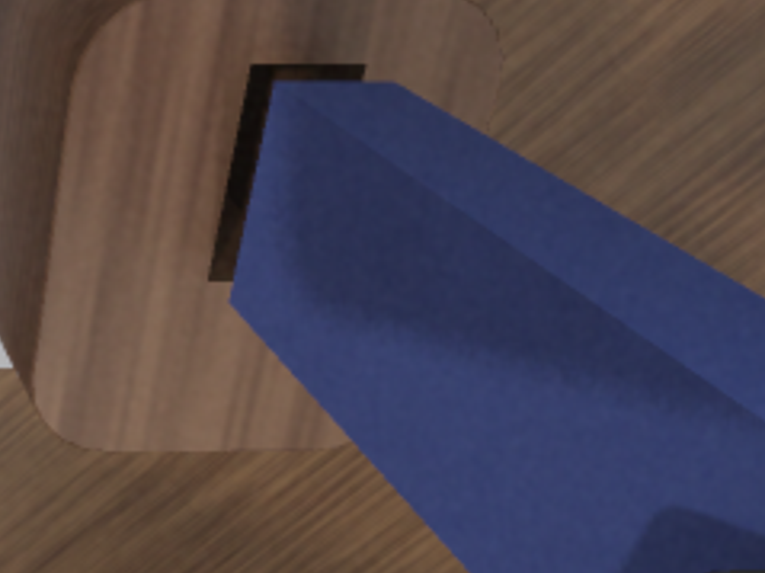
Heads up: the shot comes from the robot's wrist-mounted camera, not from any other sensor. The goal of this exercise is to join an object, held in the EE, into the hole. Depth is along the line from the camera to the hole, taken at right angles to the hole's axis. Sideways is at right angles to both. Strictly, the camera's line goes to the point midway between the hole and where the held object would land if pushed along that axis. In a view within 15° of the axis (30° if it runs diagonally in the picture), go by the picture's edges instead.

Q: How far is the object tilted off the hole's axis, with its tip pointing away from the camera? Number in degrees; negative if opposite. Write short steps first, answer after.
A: Tip at [307, 196]
50 mm back along its center line: [550, 397]
If it were straight, that would be at [548, 398]
The difference has a component of 0.5 px further from the camera
At about 9.45 px/mm, that's 0.5 / 9.45 = 0.1 mm
Its rear end leans asin(0.1 / 50) = 0° that way
Answer: 0
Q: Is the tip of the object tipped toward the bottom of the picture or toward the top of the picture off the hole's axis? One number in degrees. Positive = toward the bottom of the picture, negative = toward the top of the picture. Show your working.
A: Tip at [307, 196]
50 mm back along its center line: [550, 397]
If it were straight, that would be at [548, 398]
The difference has a component of 1.6 px toward the top of the picture
At about 12.77 px/mm, that's 1.6 / 12.77 = 0.1 mm
Its rear end leans asin(0.1 / 50) = 0° that way
Answer: 0
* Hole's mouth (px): [284, 176]
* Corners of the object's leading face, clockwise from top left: [274, 81], [393, 80], [338, 302], [228, 302]
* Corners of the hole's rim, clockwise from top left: [250, 64], [366, 63], [315, 280], [207, 281]
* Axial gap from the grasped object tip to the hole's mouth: 6.7 mm
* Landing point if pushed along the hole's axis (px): [284, 176]
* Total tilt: 0°
